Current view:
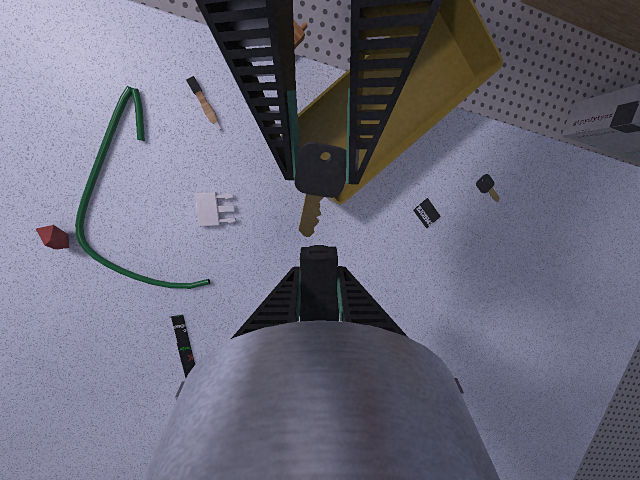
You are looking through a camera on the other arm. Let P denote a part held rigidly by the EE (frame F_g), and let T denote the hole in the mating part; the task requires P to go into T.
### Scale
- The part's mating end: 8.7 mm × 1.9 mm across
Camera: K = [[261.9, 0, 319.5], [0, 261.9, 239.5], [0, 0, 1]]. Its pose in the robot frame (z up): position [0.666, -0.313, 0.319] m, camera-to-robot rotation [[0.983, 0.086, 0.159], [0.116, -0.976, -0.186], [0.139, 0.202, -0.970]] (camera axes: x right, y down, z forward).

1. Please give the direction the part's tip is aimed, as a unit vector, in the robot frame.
[-0.06, -0.91, -0.41]
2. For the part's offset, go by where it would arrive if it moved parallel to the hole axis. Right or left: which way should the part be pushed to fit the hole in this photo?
It should be pushed to the right.
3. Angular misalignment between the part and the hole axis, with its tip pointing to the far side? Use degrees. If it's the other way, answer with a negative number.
8
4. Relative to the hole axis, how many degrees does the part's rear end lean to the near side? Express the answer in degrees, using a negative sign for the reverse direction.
8
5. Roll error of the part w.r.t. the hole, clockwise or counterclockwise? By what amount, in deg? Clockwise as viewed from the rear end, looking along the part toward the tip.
counterclockwise, 5°
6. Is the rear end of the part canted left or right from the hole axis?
right
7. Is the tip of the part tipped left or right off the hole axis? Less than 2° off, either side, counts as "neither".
left
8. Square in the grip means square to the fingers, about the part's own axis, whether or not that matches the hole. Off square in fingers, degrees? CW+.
-21°
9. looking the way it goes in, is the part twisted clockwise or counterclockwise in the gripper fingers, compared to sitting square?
counterclockwise
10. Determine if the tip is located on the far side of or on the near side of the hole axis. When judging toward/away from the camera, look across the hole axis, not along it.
near side
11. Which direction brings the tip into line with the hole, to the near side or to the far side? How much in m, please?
far side, 0.0032 m
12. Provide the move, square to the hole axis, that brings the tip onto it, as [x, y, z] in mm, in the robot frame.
[5.7, 1.6, -2.5]
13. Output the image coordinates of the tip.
(306, 235)
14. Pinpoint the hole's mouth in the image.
(318, 251)
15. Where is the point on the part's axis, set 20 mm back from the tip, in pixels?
(315, 197)
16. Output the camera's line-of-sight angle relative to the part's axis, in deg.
56°
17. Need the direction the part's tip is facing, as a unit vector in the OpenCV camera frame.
[-0.22, 0.80, 0.56]
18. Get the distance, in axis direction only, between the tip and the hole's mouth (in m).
0.0107 m
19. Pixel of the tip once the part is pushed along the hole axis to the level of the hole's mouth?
(307, 255)
